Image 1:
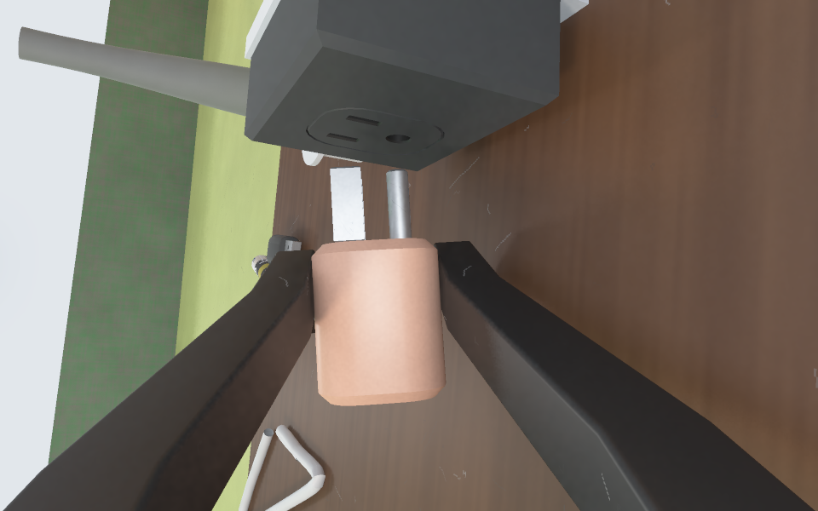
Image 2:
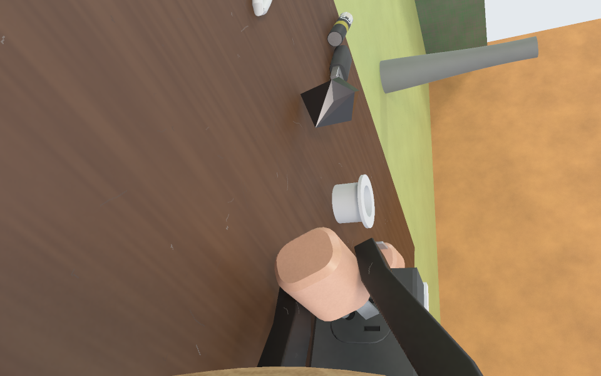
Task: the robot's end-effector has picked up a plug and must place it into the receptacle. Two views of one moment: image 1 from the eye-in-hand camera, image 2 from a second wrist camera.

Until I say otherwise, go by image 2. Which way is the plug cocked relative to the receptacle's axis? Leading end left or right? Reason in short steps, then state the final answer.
Leading end at [357, 307]
30 mm back along its center line: [326, 278]
If it were straight, that would be at [336, 278]
The difference has a component of 9.4 px left
At about 2.49 px/mm, that's 9.4 / 2.49 = 3.8 mm
Its back end leans asin(3.8 / 30) = 7° that way, so its leading end points right
Answer: Right
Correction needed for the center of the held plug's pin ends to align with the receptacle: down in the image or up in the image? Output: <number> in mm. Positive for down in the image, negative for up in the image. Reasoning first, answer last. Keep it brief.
Leading end at [357, 307], receptacle at [361, 313]
Gap along the axis ≈ 9.0 mm
Pushed straight in, it lands at [362, 314]
Its miss has a component of 1.3 px down in the image
Scale that way ≈ 2.16 px/mm
Offset = 1.3 / 2.16 = 0.6 mm
Answer: -0.6
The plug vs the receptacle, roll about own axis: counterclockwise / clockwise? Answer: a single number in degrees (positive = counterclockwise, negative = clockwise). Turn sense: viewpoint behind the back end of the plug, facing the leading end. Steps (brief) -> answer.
Across its leading end, its midline runs from [340, 315] to [373, 299]
Matched to the receptacle, that would run from [340, 308] to [375, 306]
So it's rolled about 23° counterclockwise
Answer: 23
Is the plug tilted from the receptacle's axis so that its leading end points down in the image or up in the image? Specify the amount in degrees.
Down, 2°
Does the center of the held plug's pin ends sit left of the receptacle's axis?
No
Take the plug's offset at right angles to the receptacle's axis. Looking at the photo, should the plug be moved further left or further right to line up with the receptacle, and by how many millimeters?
Further left, 0.7 mm
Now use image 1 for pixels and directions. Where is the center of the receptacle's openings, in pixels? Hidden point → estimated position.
[374, 134]
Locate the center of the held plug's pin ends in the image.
[370, 172]
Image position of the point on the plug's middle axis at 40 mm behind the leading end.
[380, 355]
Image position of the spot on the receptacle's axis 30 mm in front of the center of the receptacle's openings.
[367, 267]
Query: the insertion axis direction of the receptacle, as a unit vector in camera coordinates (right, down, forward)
[0.05, -0.99, 0.14]
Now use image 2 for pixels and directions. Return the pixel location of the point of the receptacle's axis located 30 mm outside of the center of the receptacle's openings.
[341, 287]
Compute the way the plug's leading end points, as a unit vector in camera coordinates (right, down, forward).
[0.48, 0.56, 0.67]
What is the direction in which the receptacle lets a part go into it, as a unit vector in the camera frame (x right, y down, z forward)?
[0.37, 0.57, 0.74]
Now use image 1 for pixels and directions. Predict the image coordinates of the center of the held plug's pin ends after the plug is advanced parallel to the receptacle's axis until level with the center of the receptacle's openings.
[372, 132]
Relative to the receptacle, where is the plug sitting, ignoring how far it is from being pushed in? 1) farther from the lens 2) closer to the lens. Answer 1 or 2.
2
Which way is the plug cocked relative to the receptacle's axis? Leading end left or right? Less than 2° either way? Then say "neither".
Left
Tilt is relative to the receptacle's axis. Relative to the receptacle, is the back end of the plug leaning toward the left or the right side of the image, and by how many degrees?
Toward the right side, 7 degrees
